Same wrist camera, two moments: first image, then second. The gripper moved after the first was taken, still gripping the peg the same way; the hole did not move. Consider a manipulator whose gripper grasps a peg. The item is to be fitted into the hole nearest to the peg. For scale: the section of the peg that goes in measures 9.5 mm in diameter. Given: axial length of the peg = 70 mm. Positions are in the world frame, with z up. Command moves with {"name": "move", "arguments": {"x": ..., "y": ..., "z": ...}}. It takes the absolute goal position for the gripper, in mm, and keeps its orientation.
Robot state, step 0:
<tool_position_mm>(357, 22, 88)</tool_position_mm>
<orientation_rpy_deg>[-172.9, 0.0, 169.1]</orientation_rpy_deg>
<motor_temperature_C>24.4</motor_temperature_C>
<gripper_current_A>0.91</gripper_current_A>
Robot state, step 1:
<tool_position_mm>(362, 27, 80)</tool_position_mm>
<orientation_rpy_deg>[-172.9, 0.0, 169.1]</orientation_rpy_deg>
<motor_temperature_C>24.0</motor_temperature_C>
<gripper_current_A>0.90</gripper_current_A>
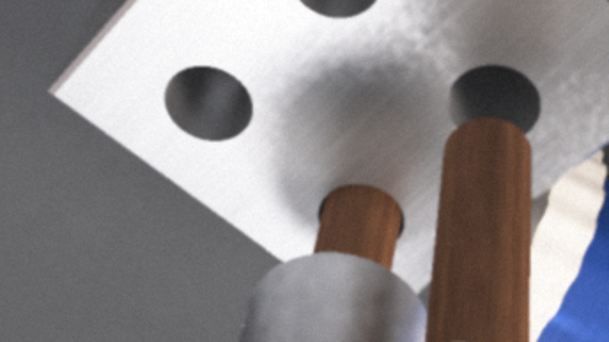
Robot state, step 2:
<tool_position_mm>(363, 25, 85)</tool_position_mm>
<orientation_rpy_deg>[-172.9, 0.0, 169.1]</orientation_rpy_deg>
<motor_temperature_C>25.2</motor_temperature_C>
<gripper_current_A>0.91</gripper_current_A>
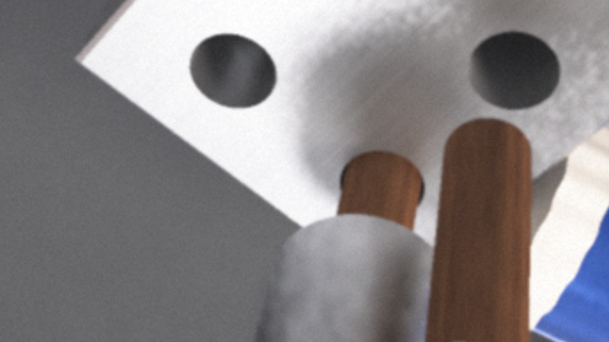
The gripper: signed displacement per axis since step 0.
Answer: (6, 3, -3)

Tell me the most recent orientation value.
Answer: [-172.9, 0.0, 169.1]
